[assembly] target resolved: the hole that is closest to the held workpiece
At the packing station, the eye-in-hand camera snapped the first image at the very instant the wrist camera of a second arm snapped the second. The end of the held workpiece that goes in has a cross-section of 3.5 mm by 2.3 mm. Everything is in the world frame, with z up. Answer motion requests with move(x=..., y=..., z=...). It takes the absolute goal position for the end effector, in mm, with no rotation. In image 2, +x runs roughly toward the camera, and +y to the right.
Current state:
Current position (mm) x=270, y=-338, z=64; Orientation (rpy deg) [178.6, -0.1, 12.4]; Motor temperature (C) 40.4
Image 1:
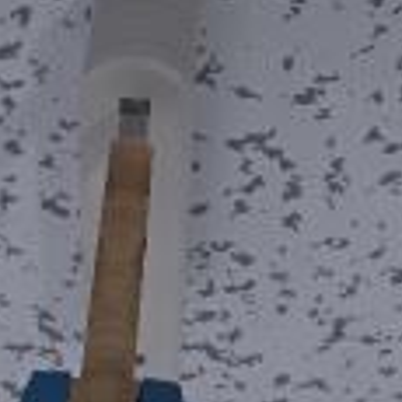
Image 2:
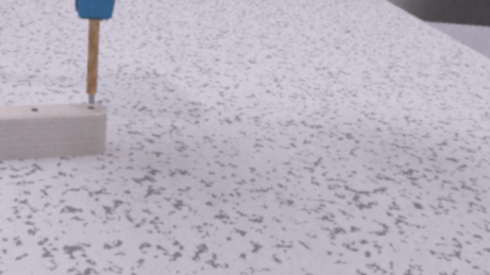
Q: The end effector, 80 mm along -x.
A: move(x=190, y=-338, z=64)
